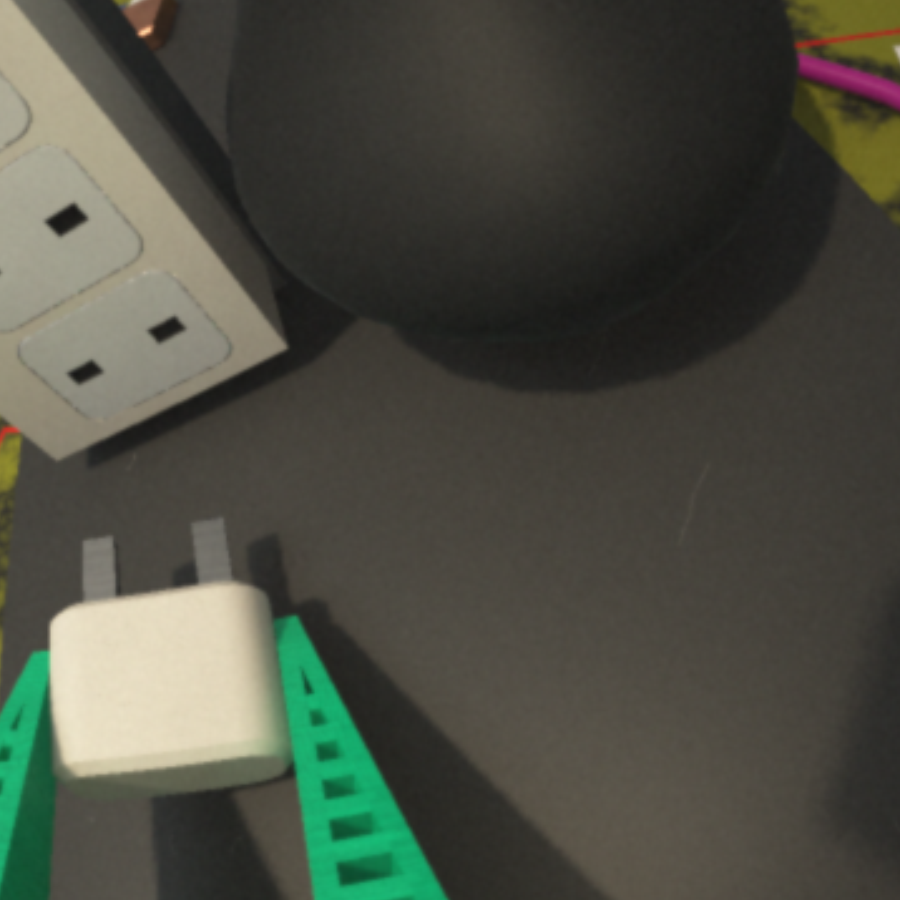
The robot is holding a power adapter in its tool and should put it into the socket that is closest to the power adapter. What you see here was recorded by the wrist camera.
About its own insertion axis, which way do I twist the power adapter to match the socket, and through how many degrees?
Counterclockwise, through 22 degrees.
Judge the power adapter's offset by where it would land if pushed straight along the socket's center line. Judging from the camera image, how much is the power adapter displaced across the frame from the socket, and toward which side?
3 mm toward the right
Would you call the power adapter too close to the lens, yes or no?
No
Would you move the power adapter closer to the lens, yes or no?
Yes
